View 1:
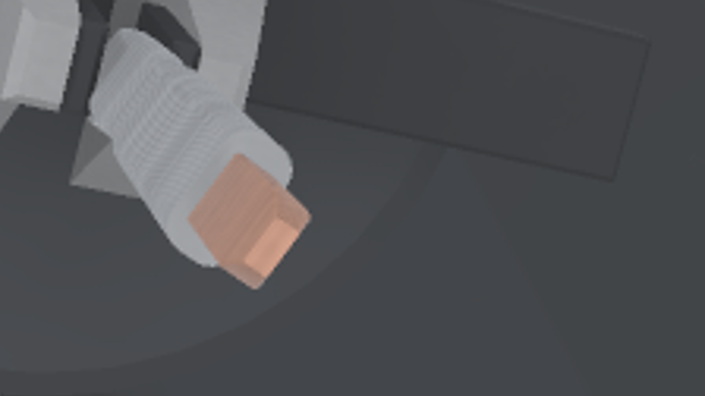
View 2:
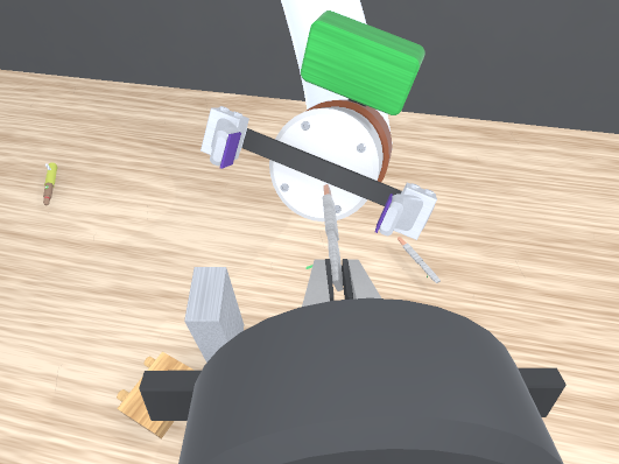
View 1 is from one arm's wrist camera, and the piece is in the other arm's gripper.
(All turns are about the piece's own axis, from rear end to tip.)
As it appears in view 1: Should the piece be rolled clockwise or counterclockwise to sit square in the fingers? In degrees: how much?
counterclockwise, 23°
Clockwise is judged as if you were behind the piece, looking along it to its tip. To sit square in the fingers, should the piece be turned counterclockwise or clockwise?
clockwise
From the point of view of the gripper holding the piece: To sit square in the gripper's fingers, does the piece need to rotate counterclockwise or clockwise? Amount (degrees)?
clockwise, 23°
